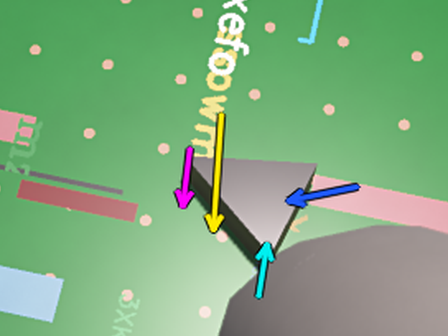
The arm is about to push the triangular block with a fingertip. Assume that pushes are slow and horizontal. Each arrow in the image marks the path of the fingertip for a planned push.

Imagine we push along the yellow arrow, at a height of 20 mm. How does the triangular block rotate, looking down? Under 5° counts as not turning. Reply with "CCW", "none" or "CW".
CCW
